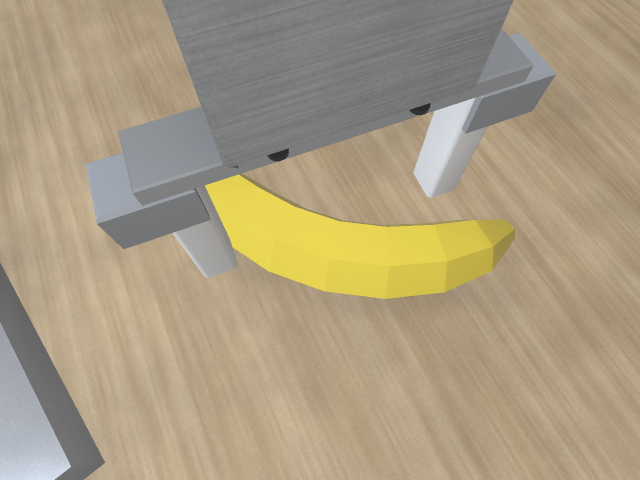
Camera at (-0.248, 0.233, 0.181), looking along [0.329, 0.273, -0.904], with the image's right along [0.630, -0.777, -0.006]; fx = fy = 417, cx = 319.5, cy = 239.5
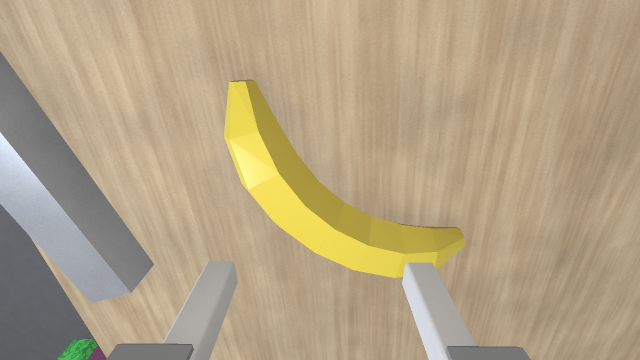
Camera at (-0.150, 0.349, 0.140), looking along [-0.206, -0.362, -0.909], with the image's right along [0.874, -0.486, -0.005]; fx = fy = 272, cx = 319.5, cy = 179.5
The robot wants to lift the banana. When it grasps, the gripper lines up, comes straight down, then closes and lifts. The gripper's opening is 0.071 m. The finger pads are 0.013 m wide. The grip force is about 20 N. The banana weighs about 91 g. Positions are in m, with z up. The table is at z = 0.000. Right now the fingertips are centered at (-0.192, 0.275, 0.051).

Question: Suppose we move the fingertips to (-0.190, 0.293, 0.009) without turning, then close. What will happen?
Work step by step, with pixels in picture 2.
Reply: Open fingertips: (241, 192) and (372, 193)
Their height above the table: 0.009 m
Way in: clear.
The fingers overlap it by 0.021 m from their tips.
Width at the pads: 0.055 m
Once gripped, the pads press on it head-on.
Weight: about 91 g
Center of mass: (333, 212), 0.020 m horizontally from the middle of where it's gripped
The pads can hold that.
Answer: It's held firmly, and lifts cleanly.

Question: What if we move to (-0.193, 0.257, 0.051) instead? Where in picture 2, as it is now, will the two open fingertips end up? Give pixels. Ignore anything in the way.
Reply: (258, 300) and (416, 301)

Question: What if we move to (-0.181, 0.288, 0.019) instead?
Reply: (256, 202) and (396, 203)

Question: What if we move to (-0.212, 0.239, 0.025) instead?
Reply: (258, 295) and (382, 296)

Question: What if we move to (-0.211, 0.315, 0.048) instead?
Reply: (139, 217) and (317, 218)

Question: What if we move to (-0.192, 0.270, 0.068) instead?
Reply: (232, 314) and (420, 315)

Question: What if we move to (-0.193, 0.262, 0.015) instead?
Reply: (265, 242) and (391, 243)

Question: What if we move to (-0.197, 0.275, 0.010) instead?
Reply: (249, 223) and (374, 223)
